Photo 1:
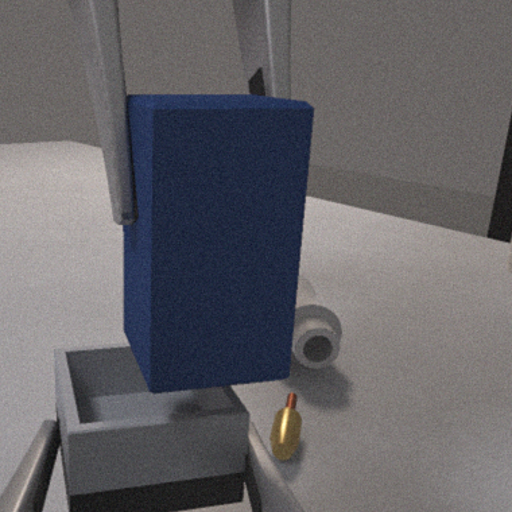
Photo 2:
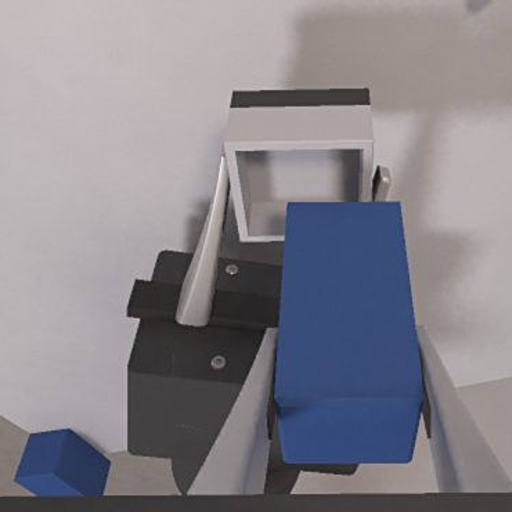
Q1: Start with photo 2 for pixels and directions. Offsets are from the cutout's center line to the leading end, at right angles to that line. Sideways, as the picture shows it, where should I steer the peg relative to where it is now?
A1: Further left

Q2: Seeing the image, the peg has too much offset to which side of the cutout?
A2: The right

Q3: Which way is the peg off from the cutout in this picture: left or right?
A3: right

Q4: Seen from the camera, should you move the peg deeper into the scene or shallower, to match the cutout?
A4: Shallower
